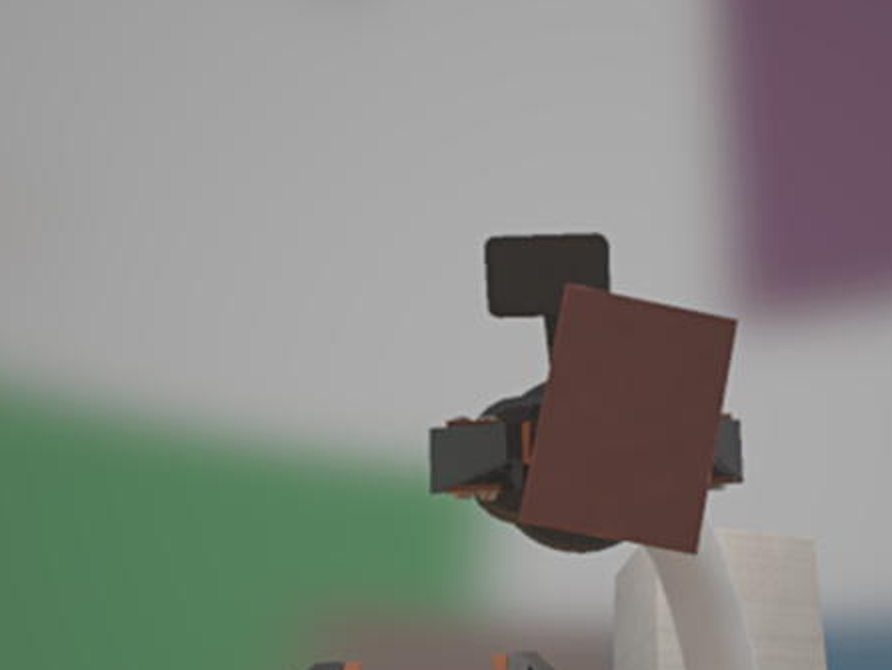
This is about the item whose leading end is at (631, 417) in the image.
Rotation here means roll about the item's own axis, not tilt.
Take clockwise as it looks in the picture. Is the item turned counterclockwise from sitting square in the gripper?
No
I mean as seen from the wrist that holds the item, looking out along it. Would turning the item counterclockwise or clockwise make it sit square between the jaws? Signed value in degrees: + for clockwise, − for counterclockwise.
13.0
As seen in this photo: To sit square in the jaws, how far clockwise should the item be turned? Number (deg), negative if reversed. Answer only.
-13.0
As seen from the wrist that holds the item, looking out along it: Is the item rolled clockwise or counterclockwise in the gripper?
Counterclockwise
